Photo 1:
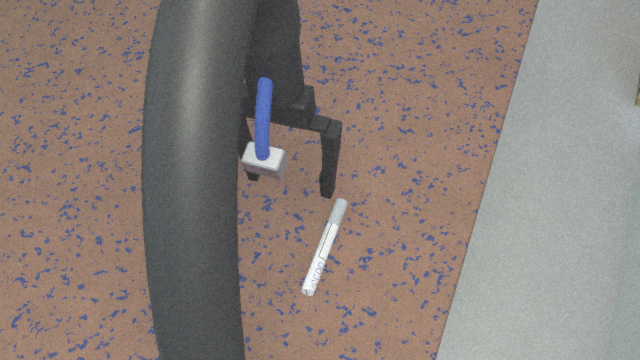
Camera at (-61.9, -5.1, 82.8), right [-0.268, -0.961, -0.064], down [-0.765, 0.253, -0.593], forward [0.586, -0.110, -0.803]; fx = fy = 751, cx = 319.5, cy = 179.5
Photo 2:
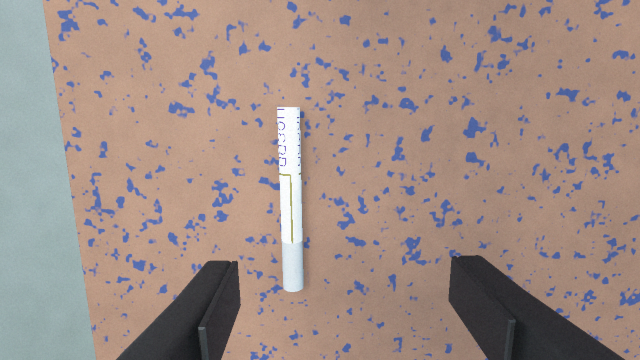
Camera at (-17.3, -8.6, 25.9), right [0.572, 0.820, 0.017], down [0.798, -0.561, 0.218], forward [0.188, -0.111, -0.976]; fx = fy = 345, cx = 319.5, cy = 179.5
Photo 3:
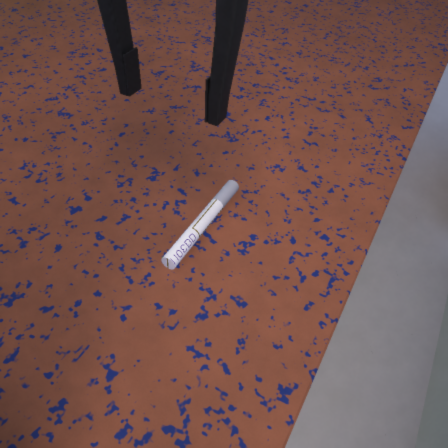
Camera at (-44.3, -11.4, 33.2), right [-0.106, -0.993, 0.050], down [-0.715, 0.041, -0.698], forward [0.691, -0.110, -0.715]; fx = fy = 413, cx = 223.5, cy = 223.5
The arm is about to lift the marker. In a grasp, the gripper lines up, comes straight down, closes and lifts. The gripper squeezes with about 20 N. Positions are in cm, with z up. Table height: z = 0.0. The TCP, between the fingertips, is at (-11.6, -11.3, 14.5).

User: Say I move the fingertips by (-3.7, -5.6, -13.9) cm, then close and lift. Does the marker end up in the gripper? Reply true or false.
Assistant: false

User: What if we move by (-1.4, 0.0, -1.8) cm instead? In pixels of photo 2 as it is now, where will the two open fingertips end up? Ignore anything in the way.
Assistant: (227, 233) and (414, 229)

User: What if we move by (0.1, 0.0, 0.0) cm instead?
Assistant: (240, 284) and (450, 279)
